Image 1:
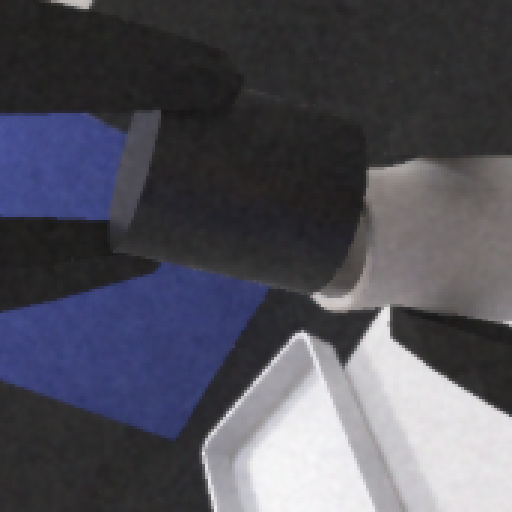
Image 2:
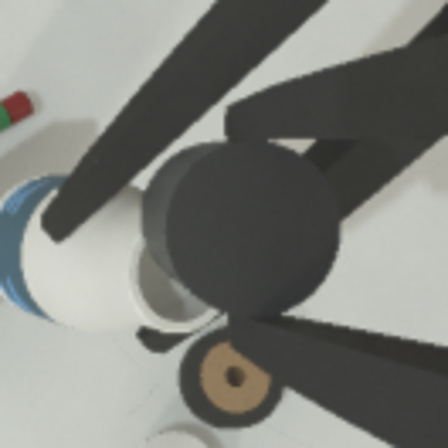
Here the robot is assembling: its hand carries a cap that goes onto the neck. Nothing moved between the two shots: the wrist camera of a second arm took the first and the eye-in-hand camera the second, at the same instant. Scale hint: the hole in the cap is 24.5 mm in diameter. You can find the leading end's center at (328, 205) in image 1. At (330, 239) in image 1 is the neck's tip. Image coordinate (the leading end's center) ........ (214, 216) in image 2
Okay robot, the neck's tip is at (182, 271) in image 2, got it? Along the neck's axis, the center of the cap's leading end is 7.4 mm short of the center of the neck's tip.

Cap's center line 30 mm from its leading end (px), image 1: (142, 158)
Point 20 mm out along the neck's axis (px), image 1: (228, 244)
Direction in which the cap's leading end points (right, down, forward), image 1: [0.93, 0.24, 0.28]
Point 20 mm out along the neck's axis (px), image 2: (241, 282)
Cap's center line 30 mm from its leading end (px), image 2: (252, 228)
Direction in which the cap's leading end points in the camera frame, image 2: [-0.05, 0.00, 1.00]
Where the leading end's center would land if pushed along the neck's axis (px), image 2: (193, 214)
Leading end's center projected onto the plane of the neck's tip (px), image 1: (365, 204)

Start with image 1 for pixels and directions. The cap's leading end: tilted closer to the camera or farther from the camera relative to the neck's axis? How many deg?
Closer, 15°

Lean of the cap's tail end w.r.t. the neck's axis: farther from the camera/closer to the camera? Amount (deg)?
Farther, 15°

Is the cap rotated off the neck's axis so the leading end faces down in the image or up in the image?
Down

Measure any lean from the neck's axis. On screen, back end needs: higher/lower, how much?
Lower, 15°

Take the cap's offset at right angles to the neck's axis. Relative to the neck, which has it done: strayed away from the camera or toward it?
toward

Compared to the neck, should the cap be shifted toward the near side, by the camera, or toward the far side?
Toward the far side, 9.7 mm.

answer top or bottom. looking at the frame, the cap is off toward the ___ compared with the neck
top

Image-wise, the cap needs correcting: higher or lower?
Lower

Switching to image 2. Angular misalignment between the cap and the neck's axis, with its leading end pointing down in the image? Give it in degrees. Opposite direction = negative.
-4
